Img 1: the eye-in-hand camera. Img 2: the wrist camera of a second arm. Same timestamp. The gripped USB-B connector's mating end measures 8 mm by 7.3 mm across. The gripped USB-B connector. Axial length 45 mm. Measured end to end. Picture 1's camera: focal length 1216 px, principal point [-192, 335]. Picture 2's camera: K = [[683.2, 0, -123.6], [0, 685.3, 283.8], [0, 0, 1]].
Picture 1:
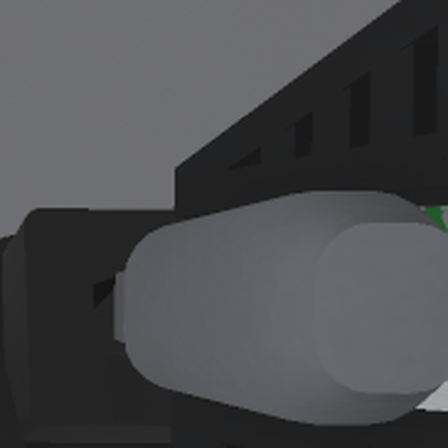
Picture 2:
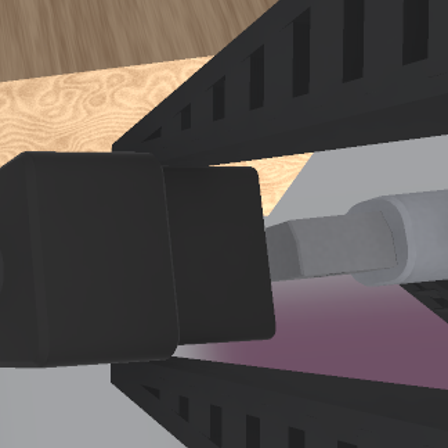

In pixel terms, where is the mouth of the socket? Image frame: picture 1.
[134, 315]
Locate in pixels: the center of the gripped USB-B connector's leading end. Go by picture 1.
[156, 306]
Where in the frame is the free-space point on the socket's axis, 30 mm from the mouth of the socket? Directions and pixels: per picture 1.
[251, 217]
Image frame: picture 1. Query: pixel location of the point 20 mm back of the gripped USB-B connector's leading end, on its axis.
[230, 307]
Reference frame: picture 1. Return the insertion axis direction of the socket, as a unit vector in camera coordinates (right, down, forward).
[-0.01, 0.21, 0.98]
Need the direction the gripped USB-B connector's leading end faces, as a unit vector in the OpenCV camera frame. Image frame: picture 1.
[0.03, -0.02, 1.00]
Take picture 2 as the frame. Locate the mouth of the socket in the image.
[204, 263]
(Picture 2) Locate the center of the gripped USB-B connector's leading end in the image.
[280, 251]
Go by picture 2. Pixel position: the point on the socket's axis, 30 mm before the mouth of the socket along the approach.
[391, 257]
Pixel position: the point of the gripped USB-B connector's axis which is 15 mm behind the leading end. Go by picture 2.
[395, 240]
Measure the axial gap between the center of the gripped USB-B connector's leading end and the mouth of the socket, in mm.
10.2 mm
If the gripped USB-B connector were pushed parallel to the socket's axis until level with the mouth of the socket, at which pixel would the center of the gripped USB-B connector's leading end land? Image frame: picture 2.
[212, 253]
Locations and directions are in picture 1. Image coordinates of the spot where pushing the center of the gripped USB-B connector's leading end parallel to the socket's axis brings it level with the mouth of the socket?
[125, 332]
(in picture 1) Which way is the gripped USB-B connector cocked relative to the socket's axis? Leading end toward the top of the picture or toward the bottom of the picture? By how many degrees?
Up, 14°
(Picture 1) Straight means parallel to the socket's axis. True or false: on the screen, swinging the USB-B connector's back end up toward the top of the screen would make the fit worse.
False
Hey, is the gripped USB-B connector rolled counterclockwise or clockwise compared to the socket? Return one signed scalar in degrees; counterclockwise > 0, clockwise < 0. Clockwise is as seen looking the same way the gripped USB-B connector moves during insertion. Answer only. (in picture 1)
0
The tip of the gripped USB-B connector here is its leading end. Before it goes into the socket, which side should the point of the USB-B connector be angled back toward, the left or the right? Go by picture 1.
It should be angled back toward the left.
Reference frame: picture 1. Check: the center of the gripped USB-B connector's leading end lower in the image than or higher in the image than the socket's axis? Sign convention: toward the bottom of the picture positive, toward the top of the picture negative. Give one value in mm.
1.7
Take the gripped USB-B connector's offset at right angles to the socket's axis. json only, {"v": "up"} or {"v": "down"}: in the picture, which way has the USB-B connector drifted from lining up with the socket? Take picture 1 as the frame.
{"v": "down"}
